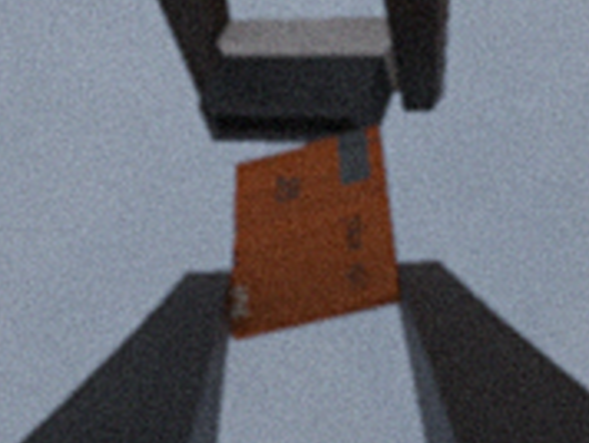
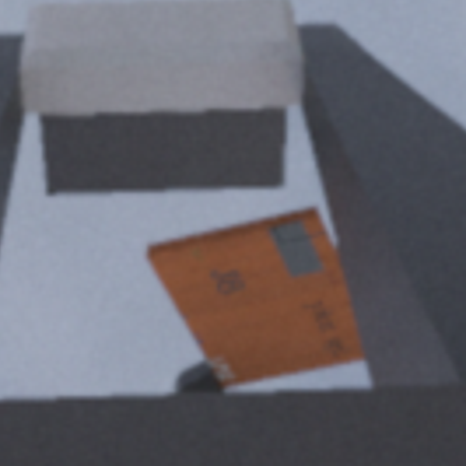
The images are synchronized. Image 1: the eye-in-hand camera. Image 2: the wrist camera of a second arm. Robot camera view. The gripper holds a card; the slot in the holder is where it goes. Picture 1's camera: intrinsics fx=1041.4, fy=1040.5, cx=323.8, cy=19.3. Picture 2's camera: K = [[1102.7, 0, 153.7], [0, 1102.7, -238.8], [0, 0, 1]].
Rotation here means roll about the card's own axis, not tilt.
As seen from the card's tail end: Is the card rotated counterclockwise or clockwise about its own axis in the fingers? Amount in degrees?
Counterclockwise, 17°
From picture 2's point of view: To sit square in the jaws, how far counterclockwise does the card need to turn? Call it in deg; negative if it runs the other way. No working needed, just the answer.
17
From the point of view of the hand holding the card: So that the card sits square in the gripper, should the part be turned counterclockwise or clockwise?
Clockwise
